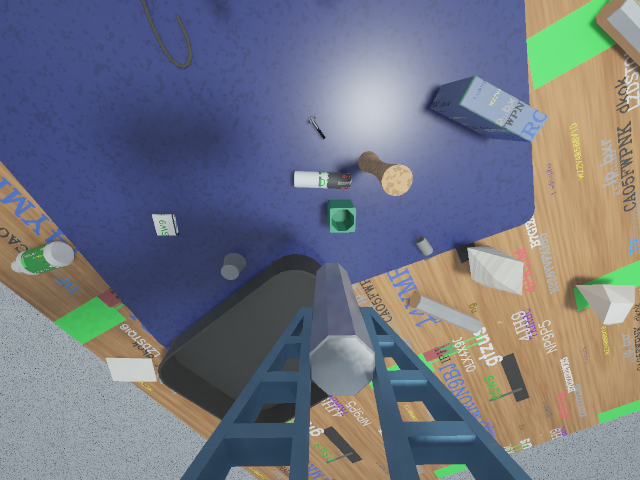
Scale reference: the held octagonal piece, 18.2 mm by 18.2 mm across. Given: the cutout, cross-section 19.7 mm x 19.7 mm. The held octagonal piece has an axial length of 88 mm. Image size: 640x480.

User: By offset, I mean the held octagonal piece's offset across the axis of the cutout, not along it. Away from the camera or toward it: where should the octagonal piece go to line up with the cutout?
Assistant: Toward it
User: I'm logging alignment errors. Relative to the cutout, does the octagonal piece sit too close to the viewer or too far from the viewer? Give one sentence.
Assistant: It sits too far from the viewer.
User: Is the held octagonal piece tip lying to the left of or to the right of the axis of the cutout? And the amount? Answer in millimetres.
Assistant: left, 17.9 mm
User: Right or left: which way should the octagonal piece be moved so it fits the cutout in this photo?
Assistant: right
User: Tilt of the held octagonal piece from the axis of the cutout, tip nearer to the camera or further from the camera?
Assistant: further
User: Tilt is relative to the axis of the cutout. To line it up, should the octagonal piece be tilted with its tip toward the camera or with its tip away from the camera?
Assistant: Tilt it 16.0° with its tip toward the camera.
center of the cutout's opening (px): (342, 220)
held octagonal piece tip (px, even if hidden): (331, 277)
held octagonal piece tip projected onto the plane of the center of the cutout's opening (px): (323, 227)
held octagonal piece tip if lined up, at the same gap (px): (359, 267)
